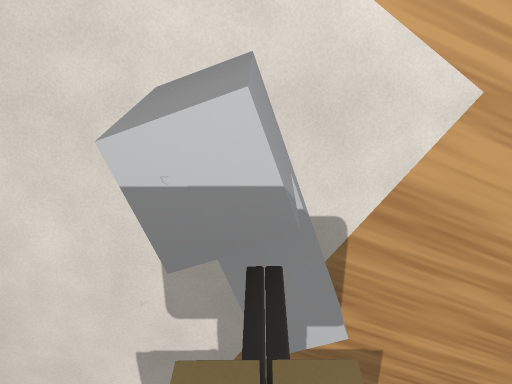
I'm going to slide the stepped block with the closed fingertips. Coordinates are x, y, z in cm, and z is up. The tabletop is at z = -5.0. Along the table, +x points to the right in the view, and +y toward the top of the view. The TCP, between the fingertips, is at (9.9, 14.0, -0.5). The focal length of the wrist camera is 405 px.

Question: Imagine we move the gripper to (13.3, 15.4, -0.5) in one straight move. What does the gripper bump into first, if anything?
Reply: Nothing

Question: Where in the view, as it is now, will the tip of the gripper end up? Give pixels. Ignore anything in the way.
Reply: (406, 252)

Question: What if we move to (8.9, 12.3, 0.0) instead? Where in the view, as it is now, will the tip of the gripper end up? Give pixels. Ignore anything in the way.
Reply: (227, 359)
